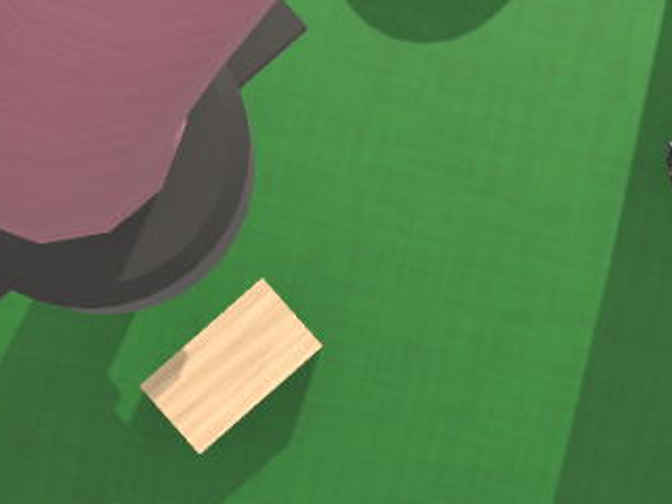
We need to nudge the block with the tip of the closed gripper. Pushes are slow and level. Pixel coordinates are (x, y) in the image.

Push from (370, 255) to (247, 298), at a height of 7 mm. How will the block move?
It slides, and turns counterclockwise by about 10° (seen from above).
